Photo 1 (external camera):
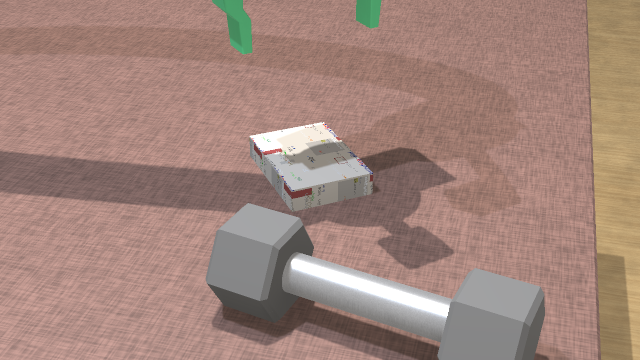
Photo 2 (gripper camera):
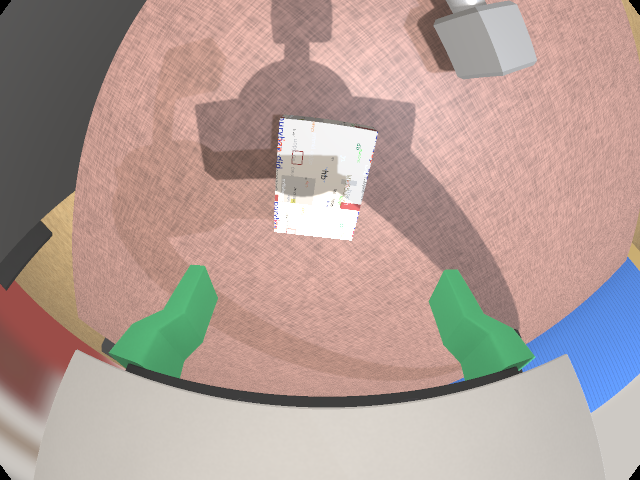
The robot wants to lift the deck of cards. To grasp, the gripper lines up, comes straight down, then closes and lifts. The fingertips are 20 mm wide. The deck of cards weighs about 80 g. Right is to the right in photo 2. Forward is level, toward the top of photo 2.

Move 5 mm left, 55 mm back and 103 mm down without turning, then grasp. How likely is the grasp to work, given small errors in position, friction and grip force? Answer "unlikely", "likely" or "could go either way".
unlikely

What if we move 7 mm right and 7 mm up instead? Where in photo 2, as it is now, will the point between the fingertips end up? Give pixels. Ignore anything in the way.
(345, 302)

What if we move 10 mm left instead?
(299, 288)
